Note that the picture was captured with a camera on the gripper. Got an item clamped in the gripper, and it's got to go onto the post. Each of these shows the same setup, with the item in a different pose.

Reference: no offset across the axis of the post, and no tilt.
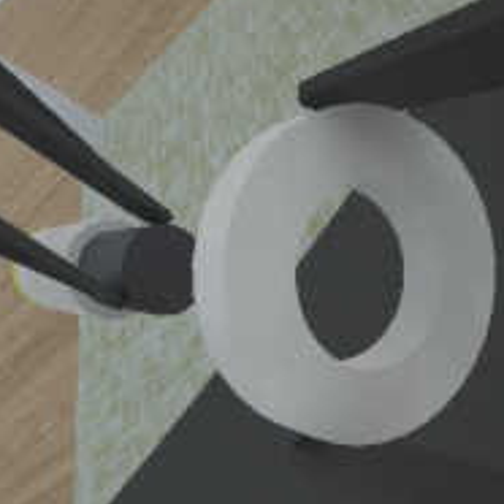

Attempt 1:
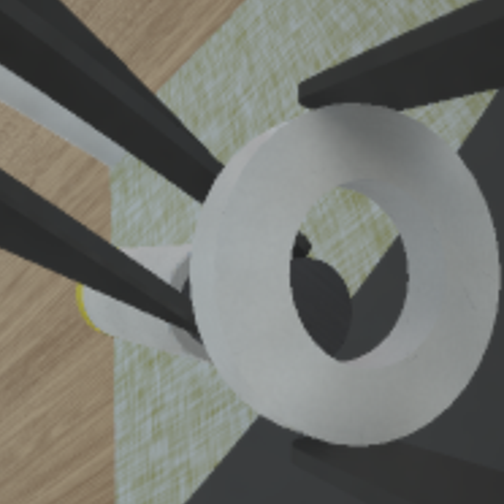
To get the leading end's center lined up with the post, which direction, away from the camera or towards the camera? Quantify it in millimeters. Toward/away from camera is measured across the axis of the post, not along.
Away, 14 mm
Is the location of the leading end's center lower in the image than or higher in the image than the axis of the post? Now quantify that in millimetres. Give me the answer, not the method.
Higher, 7 mm
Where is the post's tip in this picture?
[306, 313]
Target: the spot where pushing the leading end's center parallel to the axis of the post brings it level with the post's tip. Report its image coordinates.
[243, 272]

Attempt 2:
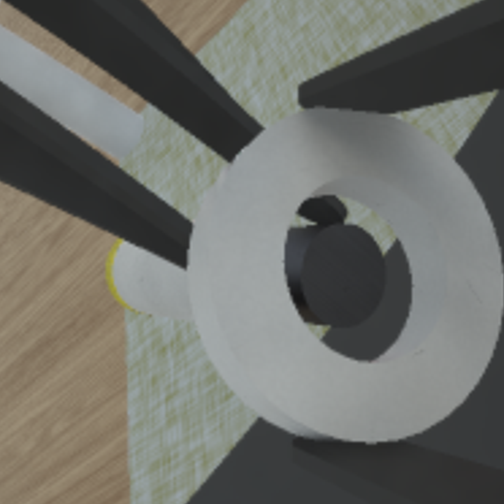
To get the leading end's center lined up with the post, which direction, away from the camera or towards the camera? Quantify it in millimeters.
Away, 25 mm
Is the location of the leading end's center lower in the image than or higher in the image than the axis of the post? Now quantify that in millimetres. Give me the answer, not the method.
Lower, 1 mm
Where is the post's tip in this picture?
[345, 275]
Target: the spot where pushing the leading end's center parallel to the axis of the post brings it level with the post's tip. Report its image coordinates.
[233, 276]

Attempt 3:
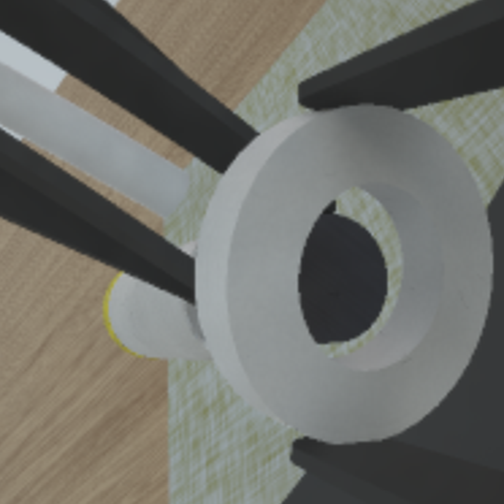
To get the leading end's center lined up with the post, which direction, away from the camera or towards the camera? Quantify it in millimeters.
Away, 5 mm
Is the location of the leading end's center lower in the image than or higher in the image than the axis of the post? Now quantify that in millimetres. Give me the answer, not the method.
Higher, 1 mm
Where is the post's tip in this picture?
[333, 278]
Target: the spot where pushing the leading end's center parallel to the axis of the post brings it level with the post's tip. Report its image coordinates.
[305, 277]
